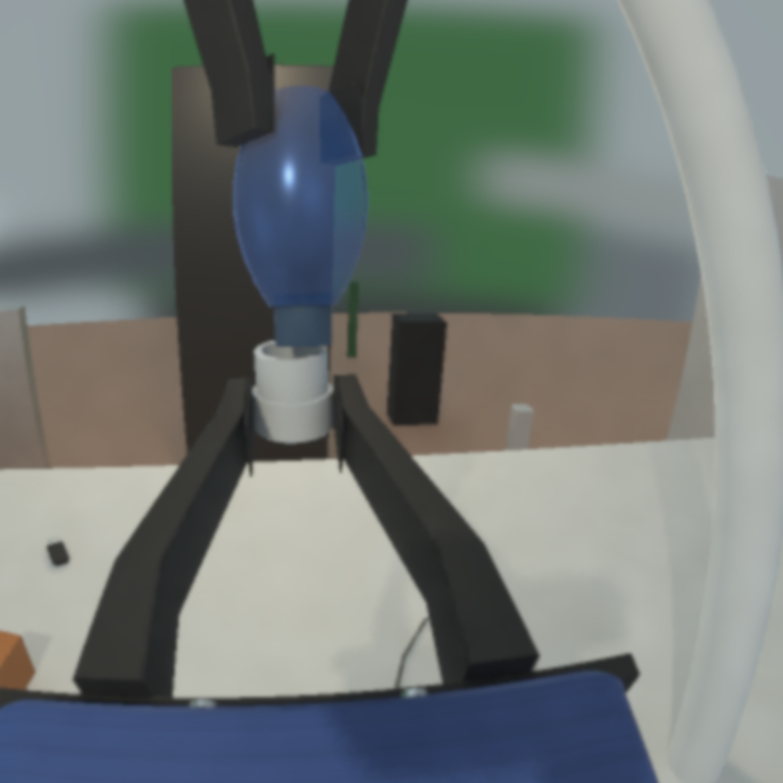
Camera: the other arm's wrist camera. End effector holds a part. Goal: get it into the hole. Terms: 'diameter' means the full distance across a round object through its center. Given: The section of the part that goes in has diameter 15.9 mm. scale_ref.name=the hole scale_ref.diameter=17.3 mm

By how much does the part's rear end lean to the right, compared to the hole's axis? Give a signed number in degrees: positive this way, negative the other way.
0
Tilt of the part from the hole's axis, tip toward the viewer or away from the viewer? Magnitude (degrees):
14 deg toward
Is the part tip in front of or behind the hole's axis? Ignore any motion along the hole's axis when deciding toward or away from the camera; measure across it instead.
in front
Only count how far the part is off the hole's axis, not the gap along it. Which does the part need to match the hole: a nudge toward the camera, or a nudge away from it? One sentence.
It needs a nudge away from the camera.
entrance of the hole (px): (291, 348)
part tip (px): (304, 345)
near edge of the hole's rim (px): (291, 358)
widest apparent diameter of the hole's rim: 60 px
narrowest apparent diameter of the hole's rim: 18 px
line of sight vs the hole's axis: 73 deg
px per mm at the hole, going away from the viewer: 1.0
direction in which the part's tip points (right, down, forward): [0.02, 0.99, 0.17]
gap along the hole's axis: 2.3 mm
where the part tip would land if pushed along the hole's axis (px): (304, 353)
